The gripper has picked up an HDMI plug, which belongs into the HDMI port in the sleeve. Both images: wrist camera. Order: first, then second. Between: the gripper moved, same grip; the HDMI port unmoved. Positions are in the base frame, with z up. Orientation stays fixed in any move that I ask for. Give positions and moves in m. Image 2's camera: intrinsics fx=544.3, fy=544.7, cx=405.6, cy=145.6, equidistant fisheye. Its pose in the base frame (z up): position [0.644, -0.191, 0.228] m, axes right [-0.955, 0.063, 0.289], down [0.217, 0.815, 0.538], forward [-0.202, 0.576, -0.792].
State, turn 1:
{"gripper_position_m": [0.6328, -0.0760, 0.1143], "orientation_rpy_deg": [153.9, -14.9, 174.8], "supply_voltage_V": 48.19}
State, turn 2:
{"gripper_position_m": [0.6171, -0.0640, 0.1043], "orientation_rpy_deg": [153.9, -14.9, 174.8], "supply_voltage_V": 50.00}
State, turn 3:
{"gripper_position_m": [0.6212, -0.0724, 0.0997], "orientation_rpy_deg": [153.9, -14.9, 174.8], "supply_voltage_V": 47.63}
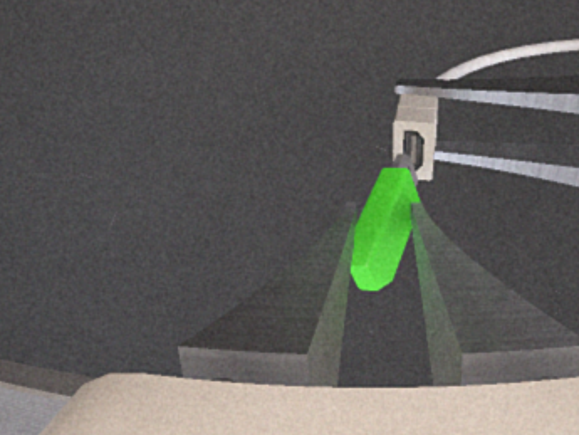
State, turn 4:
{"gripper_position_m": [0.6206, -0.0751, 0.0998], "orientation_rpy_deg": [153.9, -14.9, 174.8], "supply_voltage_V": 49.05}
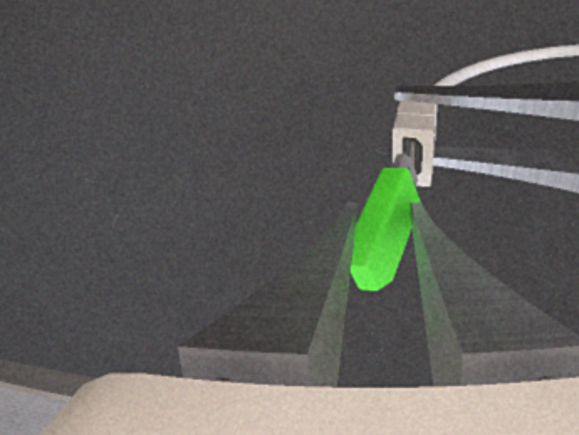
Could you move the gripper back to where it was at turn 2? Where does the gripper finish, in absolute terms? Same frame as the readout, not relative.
[0.6171, -0.0640, 0.1043]
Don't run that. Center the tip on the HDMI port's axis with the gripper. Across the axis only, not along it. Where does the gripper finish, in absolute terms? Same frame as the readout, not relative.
[0.6196, -0.0775, 0.1001]
